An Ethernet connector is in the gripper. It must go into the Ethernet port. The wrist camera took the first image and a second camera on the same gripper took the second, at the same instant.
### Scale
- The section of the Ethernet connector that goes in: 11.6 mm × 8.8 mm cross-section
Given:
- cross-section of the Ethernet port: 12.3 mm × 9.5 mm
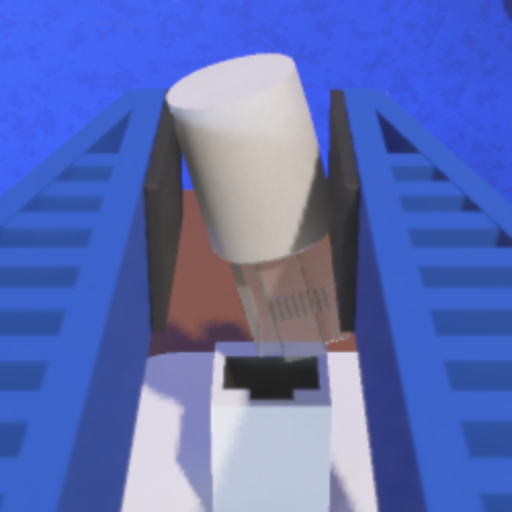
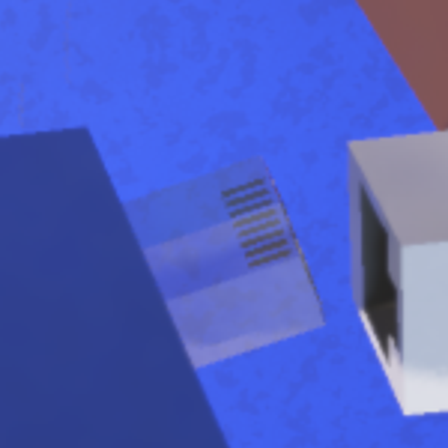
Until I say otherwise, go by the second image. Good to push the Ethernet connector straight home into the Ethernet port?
Not yet. Tilt the Ethernet connector's tail end 12° toward the top of the picture and 8° nearer to the camera, pivoting on its tip. Move the Ethernet connector 3 mm toward the bottom of the picture and 3 mm further from the camera. Then guide it straight in.
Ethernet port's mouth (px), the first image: (271, 372)
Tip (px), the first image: (304, 333)
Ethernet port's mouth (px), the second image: (374, 273)
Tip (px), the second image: (294, 238)
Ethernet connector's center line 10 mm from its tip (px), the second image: (169, 280)
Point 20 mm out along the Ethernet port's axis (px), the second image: (115, 301)
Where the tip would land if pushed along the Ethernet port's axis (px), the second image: (374, 229)
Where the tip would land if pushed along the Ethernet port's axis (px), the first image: (303, 373)
